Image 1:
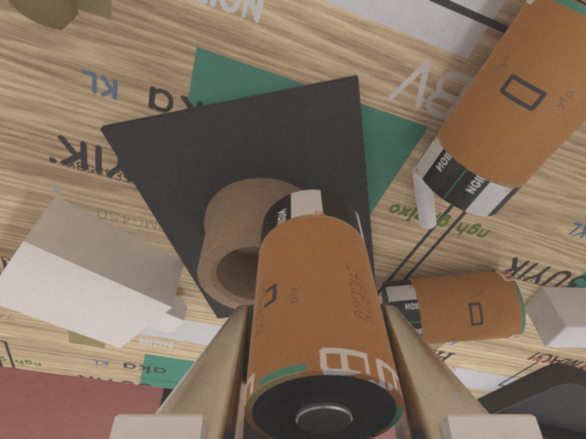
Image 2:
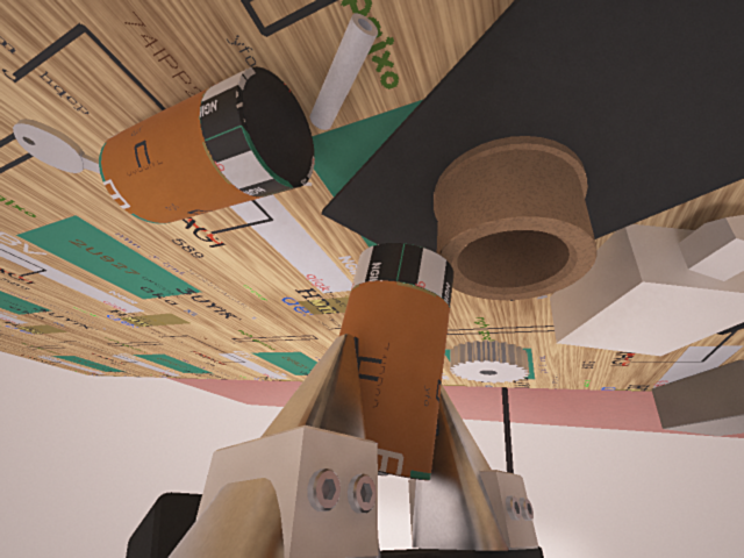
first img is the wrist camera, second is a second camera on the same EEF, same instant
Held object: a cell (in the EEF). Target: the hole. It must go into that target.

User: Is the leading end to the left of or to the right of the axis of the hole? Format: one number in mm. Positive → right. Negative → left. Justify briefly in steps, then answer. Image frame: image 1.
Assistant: Leading end at (310, 230), hole at (259, 279)
Gap along the axis ≈ 1.7 mm
Pushed straight in, it lands at (310, 226)
Its miss has a component of 50.1 px right
Scale that way ≈ 2.73 px/mm
Offset = 50.1 / 2.73 = 18.4 mm
=> +18.4
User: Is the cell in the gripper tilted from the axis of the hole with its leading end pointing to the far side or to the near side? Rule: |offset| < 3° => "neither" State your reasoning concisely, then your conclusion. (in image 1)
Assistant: If it were straight, the cell would be seen about 45° from end-on
It's seen about 39° from end-on
Its rear end leans 45 - 39 = 6° to the near side, so its leading end points to the far side
=> Far side
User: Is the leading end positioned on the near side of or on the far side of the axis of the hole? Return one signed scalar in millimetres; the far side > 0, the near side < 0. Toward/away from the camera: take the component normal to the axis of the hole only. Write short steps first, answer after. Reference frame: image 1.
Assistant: Image 1: leading end at (310, 230), hole at (259, 279)
Image 2: leading end at (405, 268), hole at (510, 266)
Let g be the gap along the axis, d the offset away from image 1's camera, and s the offset to the right in image 1
s ≈ 18.3 mm
In image 1 it looks -17.3 mm out along the axis: 0.79 g + 0.61 d - 0.05 s = -17.3
In image 2 it looks -33.6 mm across the axis (right is positive): 0.94 d - 0.34 s = -33.6
Solving: g = 1.7 mm, d = -29.1 mm
=> -29.1
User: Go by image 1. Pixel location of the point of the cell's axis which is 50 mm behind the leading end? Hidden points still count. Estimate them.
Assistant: (320, 366)
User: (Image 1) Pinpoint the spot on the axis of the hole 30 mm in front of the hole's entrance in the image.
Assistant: (253, 351)
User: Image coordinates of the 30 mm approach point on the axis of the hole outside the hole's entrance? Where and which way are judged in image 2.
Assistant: (518, 355)
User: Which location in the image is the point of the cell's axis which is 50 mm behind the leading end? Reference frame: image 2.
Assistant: (376, 422)
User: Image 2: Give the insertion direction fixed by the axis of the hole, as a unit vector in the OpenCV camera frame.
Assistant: [0.13, -0.86, 0.50]
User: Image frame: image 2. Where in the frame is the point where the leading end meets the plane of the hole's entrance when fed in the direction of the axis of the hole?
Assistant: (405, 264)
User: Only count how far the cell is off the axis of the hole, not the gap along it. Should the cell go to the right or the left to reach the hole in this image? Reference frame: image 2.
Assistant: The right
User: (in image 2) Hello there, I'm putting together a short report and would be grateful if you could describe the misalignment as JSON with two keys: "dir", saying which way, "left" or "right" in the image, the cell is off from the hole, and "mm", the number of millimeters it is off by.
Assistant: {"dir": "left", "mm": 34.4}
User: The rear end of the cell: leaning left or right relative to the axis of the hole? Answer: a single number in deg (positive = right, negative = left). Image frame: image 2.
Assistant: -5
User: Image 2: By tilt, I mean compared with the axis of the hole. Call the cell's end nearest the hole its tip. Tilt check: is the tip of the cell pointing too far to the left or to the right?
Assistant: right
